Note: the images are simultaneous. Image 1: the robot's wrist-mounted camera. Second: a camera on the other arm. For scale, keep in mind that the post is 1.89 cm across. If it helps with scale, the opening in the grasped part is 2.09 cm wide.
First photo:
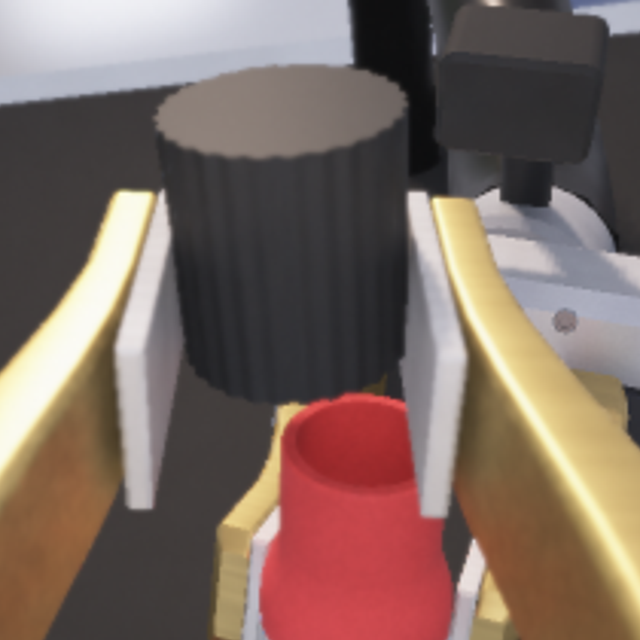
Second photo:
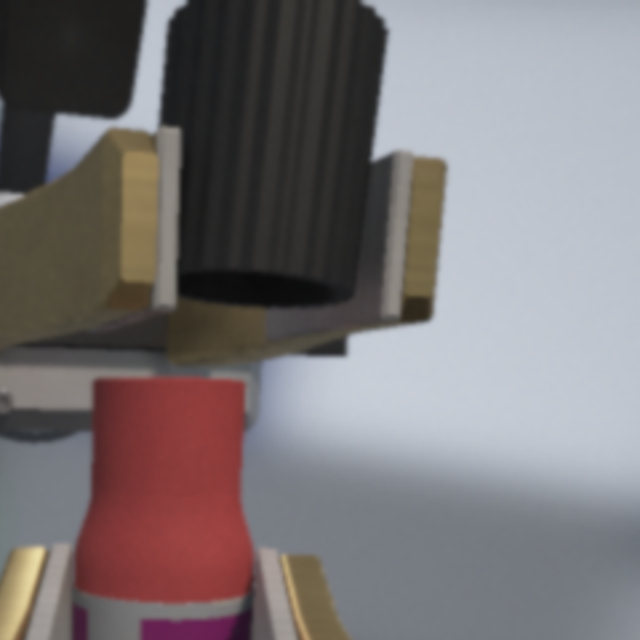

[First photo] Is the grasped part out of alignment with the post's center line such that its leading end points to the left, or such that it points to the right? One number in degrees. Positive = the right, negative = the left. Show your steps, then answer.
Leading end at (296, 338)
20 mm back along its center line: (284, 171)
If it were straight, that would be at (300, 168)
The difference has a component of 15.7 px to the left
At about 9.99 px/mm, that's 15.7 / 9.99 = 1.6 mm
Its back end leans asin(1.6 / 20) = 5° that way, so its leading end points to the right
Final answer: 5
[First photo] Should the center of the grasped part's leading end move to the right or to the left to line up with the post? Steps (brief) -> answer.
Leading end at (296, 338), post at (365, 441)
Gap along the axis ≈ 10.2 mm
Pushed straight on, it lands at (294, 414)
Its miss has a component of 72.2 px to the left
Scale that way ≈ 8.92 px/mm
Offset = 72.2 / 8.92 = 8.1 mm
Final answer: Right
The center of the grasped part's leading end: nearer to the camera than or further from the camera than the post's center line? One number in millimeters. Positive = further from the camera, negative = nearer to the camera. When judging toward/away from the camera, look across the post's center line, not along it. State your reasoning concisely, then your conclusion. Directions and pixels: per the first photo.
The first photo: leading end at (296, 338), post at (365, 441)
The second photo: leading end at (248, 290), post at (168, 379)
Let g be the gap along the axis, d the offset away from the first photo's camera, and s the offset to the right in the first photo
s ≈ -8.1 mm
In the first photo it looks 10.6 mm out along the axis: 0.8 g + 0.6 d + 0.03 s = 10.6
In the second photo it looks 10.2 mm out along the axis: 1.0 g + 0.03 d + 0.01 s = 10.2
Solving: g = 10.1 mm, d = 4.5 mm
Final answer: 4.5
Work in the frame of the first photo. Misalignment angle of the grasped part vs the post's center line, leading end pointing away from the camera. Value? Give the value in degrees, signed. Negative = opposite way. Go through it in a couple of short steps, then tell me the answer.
If it were straight, the grasped part would be seen about 58° from end-on
It's seen about 57° from end-on
Its back end leans 58 - 57 = 1° nearer to the camera, so its leading end points further from the camera
Final answer: 1
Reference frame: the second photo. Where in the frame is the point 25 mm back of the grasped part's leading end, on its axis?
(273, 55)
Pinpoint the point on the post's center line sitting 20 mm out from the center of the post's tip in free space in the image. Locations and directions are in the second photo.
(173, 202)
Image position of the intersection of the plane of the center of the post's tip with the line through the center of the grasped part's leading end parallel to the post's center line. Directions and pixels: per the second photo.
(243, 380)
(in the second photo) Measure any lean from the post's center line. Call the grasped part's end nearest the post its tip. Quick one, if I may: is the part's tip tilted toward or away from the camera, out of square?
Toward
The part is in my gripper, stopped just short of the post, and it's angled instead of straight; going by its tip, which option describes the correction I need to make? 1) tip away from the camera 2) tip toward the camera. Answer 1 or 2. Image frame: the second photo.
1
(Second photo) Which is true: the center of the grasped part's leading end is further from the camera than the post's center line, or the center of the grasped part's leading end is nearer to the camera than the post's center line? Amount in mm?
Nearer, 1.9 mm
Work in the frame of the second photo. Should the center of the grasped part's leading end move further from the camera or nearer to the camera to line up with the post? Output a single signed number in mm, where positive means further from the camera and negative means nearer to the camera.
1.9
